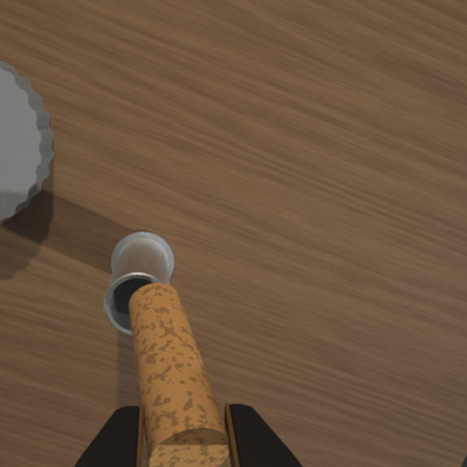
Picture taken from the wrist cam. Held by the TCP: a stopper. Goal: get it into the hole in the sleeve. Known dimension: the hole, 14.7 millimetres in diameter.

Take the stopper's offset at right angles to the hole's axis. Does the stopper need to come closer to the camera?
No.
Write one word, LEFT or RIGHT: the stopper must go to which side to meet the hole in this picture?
LEFT
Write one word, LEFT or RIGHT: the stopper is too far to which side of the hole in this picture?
RIGHT
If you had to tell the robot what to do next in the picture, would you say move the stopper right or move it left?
I'd say move it left.
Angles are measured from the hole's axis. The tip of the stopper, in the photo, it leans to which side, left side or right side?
left
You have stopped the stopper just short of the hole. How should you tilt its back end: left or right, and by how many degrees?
Left, 11°
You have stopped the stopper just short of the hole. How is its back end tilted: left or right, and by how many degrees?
Right, 11°
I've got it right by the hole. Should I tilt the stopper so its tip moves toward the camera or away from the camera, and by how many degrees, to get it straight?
Tip away from the camera, 21°
